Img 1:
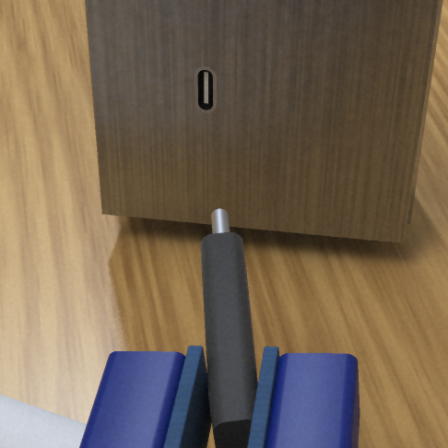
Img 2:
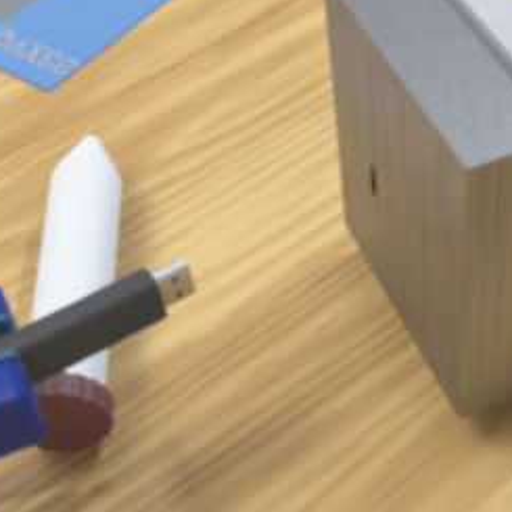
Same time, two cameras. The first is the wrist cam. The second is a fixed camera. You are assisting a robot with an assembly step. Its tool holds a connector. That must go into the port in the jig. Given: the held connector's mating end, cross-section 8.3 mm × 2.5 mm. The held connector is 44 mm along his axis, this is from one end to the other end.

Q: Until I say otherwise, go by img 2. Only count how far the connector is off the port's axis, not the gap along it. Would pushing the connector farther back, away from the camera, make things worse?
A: No

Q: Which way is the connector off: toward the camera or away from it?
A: Toward the camera, 6.6 mm.

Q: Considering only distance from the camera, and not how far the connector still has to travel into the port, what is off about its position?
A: It is too close to the camera

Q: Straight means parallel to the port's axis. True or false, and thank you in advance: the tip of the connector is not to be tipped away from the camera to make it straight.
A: True

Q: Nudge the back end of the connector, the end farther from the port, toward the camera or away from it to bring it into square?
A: Away from it

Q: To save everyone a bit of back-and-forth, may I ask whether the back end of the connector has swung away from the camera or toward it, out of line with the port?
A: Toward

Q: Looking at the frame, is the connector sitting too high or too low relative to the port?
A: Too low

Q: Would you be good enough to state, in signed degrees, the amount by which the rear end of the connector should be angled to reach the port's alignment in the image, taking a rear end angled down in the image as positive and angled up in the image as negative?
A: -8°

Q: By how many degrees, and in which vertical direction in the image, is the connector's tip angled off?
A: 8° up
